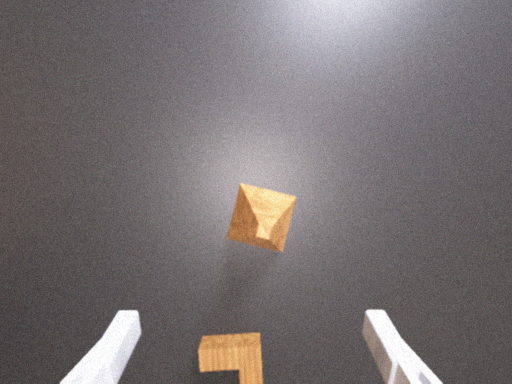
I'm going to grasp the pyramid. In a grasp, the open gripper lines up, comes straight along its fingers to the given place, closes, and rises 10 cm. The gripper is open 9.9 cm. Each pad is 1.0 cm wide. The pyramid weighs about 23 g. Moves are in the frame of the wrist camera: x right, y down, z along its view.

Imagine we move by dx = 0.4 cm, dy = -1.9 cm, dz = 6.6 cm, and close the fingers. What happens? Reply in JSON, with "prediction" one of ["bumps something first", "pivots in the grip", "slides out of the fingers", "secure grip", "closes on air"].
{"prediction": "slides out of the fingers"}

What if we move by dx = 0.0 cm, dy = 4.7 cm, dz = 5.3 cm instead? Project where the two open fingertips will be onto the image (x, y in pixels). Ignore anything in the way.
[174, 357] and [331, 356]

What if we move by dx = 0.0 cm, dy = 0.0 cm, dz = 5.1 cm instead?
[174, 283] and [332, 284]

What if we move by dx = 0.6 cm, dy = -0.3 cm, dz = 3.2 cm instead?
[174, 290] and [351, 290]
